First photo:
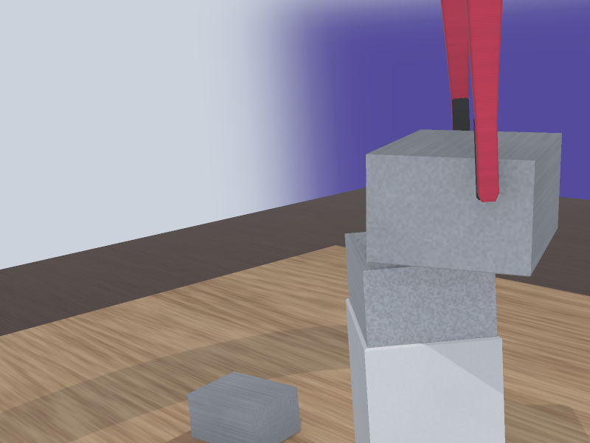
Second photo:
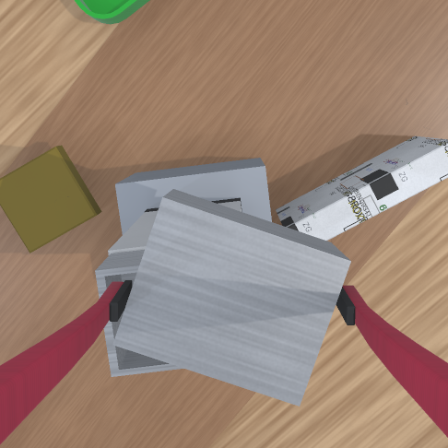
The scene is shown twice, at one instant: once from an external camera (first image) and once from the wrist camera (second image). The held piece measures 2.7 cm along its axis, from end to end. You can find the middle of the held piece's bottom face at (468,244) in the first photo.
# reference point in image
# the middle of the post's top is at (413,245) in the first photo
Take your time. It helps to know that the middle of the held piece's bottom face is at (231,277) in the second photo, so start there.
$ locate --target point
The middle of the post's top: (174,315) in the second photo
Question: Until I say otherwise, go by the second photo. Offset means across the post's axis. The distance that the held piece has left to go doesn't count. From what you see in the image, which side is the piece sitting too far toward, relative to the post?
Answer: The right

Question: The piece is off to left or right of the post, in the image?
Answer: Right

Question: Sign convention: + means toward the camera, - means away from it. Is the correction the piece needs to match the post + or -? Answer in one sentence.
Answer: The correction is -.

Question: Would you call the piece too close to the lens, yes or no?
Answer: Yes

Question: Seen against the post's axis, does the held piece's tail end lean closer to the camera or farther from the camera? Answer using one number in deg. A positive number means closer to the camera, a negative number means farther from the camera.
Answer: 3

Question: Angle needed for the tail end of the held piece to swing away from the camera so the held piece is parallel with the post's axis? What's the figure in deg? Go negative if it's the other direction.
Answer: 3

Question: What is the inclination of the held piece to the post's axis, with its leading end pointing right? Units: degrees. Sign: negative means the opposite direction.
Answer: 0

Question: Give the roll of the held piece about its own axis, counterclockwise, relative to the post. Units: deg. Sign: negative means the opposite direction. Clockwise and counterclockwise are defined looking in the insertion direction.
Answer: -26

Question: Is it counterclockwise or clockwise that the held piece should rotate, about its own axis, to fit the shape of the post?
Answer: Counterclockwise

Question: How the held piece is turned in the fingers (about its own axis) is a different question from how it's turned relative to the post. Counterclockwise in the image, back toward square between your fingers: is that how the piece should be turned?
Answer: Yes

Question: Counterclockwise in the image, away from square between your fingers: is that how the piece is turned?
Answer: No
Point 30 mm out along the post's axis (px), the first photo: (408,141)
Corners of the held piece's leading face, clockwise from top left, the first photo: (366,262), (420,219), (557,229), (530,277)
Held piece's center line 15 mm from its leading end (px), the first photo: (469,189)
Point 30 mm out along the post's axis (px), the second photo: (161,358)
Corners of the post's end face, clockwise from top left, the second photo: (95,270), (240,253), (253,360), (111,377)
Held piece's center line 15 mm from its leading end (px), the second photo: (231,290)
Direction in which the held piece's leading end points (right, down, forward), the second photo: [-0.01, -0.05, 1.00]
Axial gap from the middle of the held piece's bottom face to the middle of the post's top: 4 mm
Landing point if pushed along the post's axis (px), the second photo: (231,273)
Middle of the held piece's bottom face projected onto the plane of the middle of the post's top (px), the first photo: (468,258)
